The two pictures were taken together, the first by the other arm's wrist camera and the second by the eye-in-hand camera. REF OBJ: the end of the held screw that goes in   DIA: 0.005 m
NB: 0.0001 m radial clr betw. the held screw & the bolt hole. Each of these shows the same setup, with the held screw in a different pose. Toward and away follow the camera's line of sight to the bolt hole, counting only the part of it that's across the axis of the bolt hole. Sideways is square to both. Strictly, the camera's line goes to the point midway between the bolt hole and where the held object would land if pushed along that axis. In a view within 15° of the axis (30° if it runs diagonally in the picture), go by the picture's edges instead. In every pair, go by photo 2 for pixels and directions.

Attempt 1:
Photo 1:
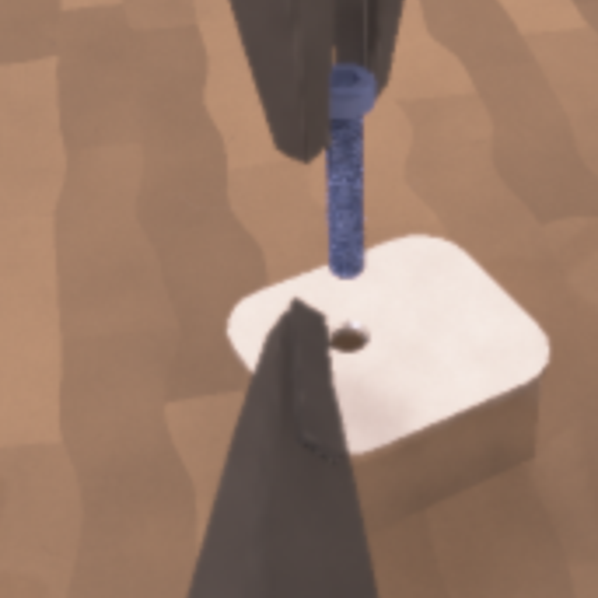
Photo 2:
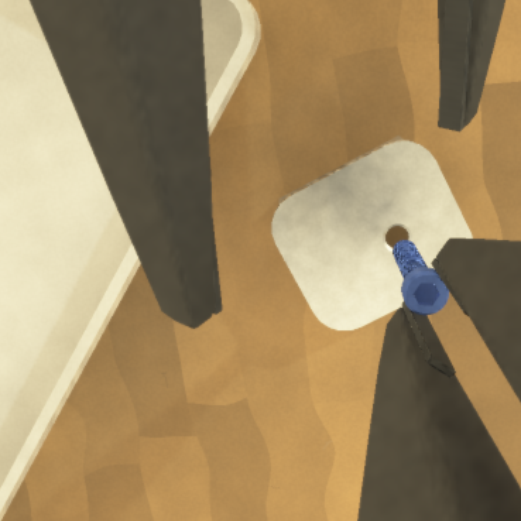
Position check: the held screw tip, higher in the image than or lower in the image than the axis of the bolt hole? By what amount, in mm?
0 mm
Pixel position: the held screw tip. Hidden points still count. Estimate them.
[404, 251]
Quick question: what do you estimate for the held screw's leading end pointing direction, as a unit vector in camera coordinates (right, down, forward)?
[0.01, -0.27, 0.96]

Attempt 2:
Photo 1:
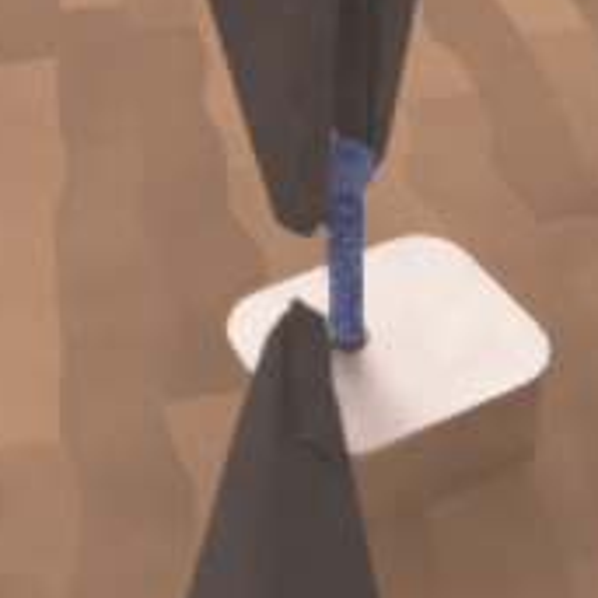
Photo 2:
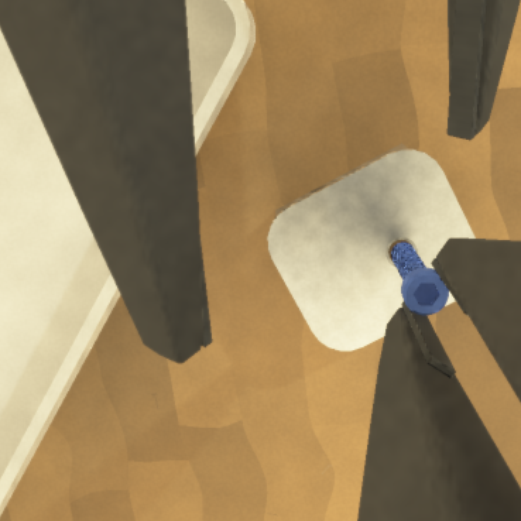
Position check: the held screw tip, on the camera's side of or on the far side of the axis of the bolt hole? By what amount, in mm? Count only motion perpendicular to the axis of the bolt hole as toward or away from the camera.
0 mm
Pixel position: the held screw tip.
[402, 253]
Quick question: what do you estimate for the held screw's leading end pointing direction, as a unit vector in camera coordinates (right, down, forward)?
[0.00, -0.26, 0.97]
